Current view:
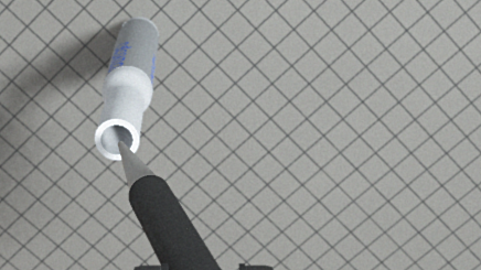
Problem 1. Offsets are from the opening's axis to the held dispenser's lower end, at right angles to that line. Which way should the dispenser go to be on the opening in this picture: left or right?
left

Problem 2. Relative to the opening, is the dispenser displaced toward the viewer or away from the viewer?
Toward the viewer

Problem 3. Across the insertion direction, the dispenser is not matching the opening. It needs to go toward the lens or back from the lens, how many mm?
Back from the lens, 4.4 mm.

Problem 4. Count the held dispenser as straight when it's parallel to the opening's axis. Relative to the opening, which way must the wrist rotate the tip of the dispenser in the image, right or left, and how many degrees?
Right, 16 degrees
